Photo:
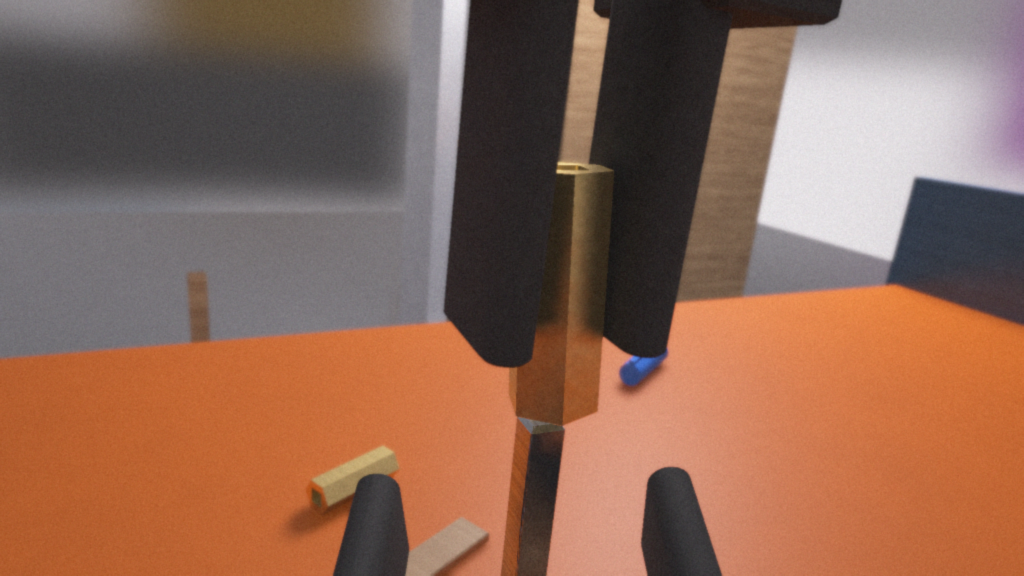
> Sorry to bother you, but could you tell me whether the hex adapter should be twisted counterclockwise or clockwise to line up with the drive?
Counterclockwise
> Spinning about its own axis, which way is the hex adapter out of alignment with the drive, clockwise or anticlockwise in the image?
It's out clockwise.
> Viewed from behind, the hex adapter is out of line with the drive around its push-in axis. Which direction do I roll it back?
Counterclockwise
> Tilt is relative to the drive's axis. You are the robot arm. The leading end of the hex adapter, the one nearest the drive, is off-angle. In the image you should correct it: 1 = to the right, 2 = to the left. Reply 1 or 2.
2
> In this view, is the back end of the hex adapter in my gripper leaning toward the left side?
Yes
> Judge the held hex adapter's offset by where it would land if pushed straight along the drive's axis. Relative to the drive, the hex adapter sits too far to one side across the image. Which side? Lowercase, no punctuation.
right
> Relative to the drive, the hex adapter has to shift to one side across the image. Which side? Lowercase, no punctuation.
left
